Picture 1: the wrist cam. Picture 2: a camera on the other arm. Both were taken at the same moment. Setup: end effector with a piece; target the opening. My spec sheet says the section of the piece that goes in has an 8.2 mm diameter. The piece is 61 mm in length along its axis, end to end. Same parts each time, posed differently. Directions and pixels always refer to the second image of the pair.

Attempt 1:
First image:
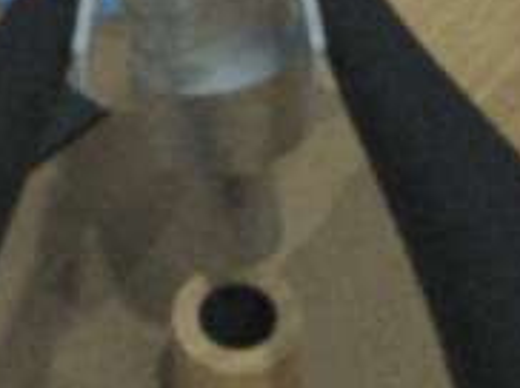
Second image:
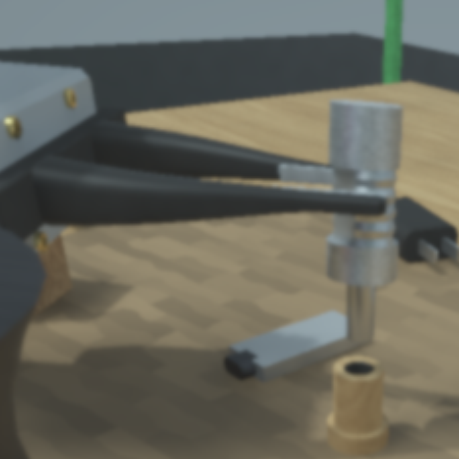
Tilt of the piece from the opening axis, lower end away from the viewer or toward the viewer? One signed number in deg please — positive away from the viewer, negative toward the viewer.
-8
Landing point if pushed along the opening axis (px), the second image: (359, 370)

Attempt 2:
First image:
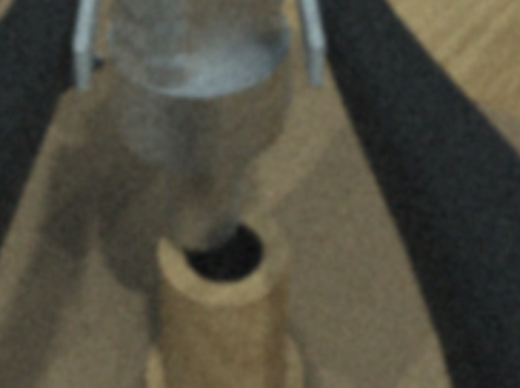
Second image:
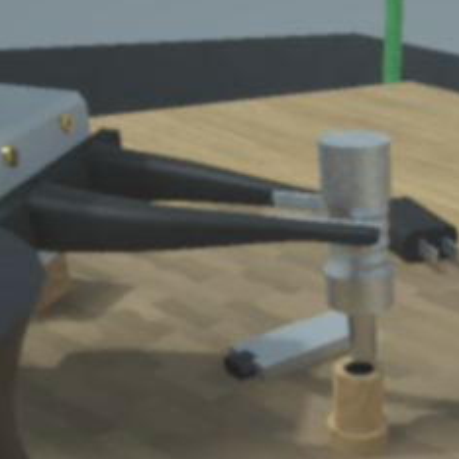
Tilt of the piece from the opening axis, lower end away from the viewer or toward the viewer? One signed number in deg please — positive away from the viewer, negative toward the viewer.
0
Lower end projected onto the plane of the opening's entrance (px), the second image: (363, 364)

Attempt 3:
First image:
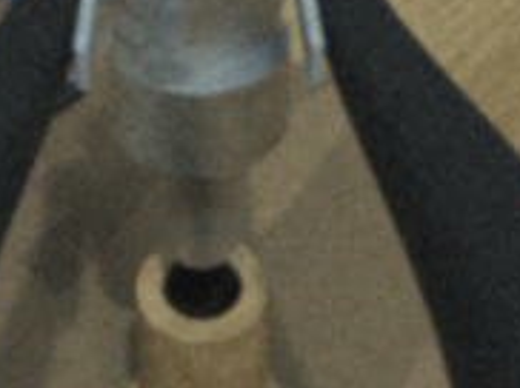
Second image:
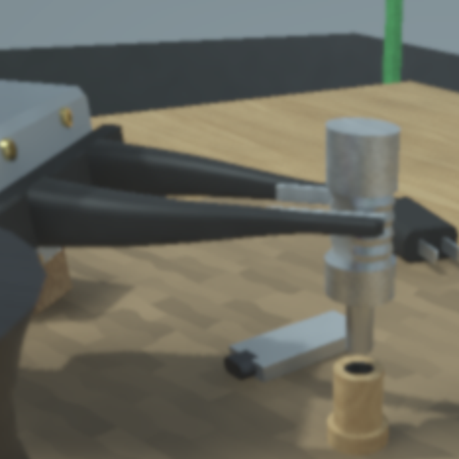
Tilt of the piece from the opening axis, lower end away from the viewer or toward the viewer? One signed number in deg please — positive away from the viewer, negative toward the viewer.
0
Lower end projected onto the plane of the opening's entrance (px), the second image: (358, 368)

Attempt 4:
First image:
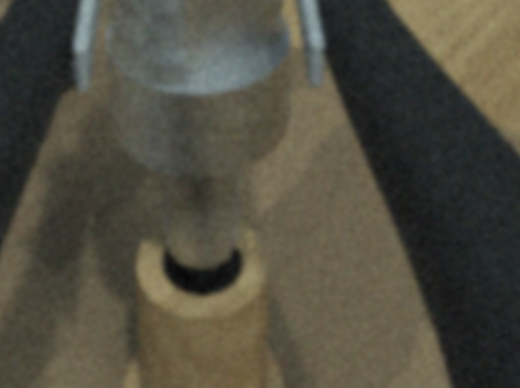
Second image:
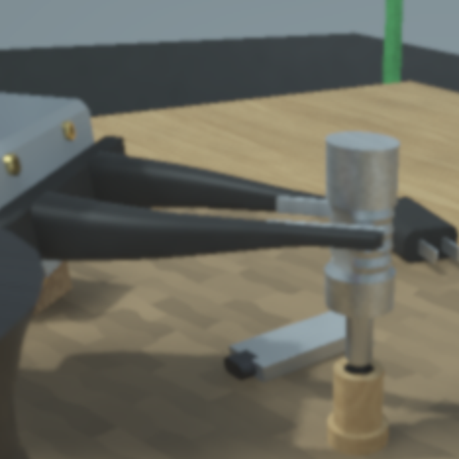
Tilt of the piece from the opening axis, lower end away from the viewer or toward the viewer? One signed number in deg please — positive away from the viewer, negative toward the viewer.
0
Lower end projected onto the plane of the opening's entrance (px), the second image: (358, 368)

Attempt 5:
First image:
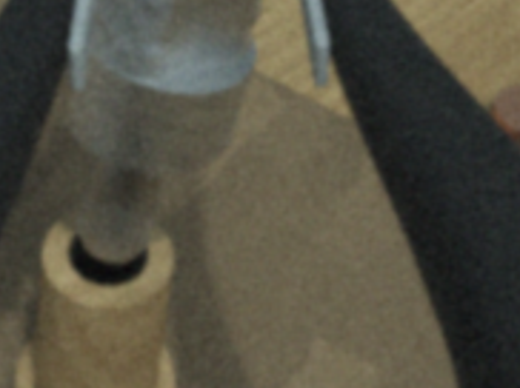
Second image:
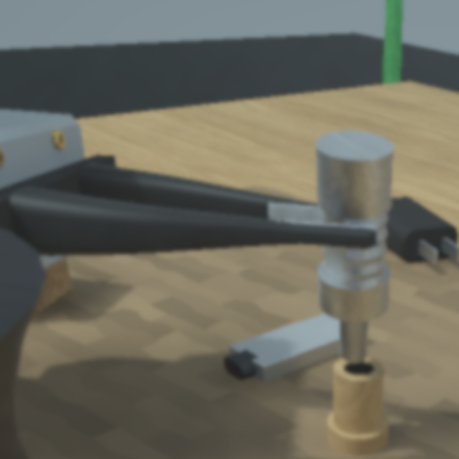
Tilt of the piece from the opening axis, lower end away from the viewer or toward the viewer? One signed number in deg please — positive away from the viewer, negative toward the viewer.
7
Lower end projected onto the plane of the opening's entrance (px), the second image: (353, 368)

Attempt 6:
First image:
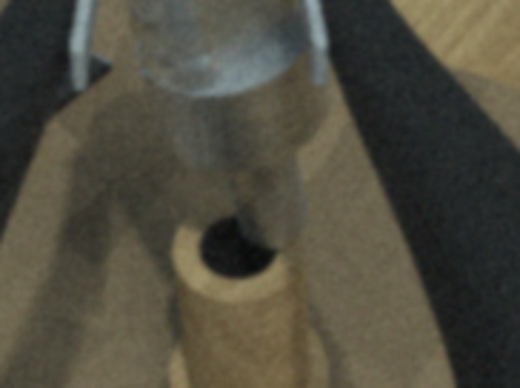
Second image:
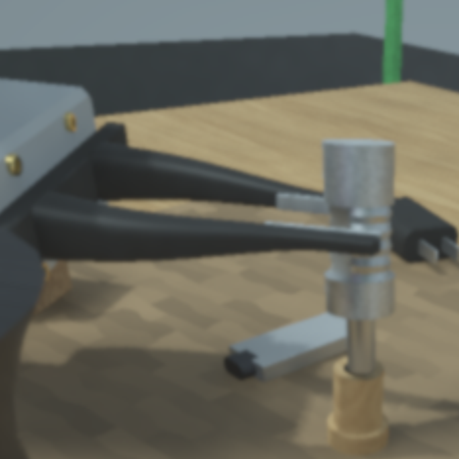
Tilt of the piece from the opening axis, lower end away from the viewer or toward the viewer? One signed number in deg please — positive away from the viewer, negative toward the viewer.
-8
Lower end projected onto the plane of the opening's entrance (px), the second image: (361, 375)
